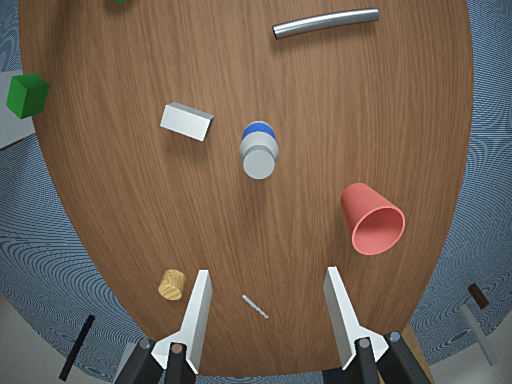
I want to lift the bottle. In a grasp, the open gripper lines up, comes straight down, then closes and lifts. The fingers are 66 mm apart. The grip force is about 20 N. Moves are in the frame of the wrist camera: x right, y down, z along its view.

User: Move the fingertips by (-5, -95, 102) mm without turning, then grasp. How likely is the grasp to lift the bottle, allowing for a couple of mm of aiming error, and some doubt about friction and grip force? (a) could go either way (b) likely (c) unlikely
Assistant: a
